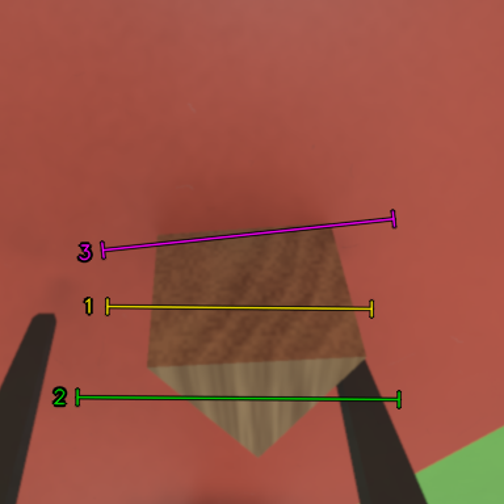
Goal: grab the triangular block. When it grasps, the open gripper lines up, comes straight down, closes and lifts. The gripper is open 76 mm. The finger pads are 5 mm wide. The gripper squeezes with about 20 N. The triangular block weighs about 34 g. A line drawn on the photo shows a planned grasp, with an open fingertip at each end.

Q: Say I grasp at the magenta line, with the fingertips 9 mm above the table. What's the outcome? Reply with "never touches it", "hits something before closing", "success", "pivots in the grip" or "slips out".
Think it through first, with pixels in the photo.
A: Open fingertips: (103, 250) and (393, 218)
Way in: clear.
Between the pads: nothing. They close 3 mm to the side of it.
Answer: never touches it
